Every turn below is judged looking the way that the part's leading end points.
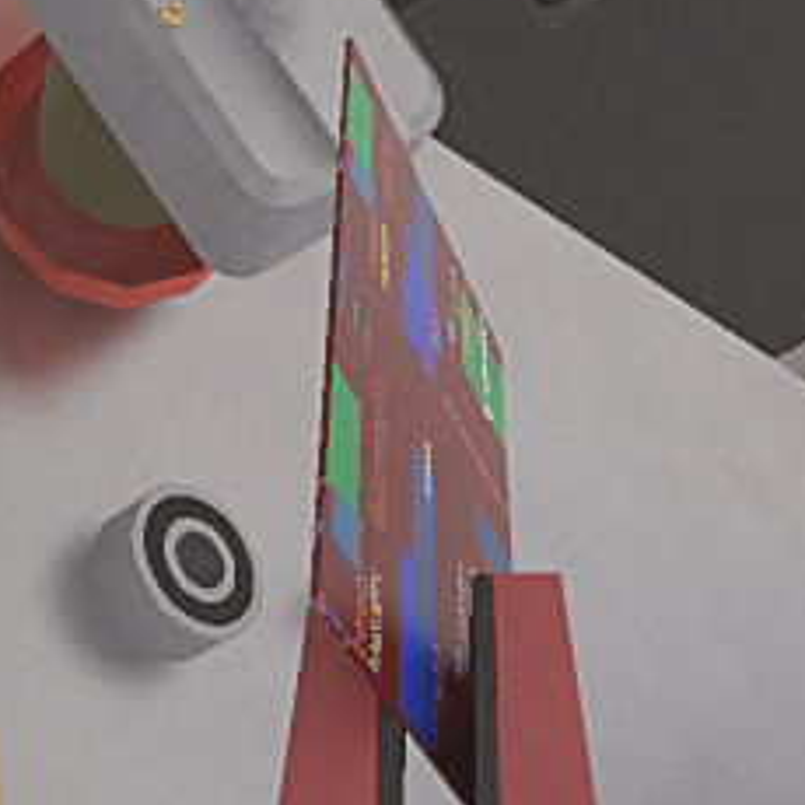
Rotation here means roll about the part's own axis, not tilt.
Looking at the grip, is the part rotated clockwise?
no
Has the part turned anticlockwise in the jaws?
yes
